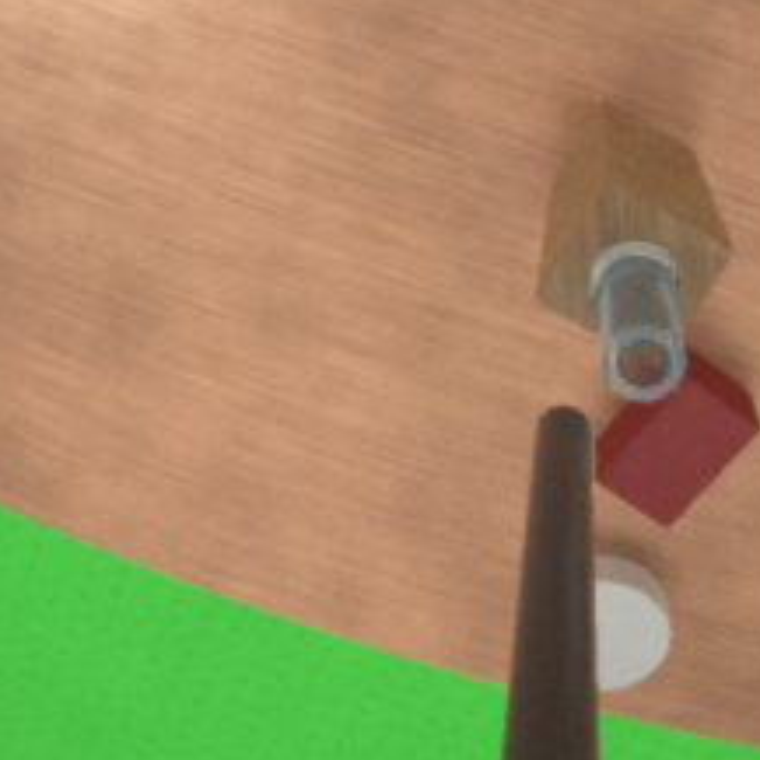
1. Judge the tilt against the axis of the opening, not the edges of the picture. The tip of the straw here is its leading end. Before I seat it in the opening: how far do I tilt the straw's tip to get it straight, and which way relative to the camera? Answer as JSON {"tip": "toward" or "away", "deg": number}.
{"tip": "toward", "deg": 6}
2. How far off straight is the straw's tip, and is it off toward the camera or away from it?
6°, away from the camera
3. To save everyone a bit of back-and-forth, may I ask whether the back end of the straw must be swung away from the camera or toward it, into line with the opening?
Away
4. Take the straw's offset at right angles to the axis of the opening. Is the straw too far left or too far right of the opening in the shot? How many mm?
Left, 15.8 mm
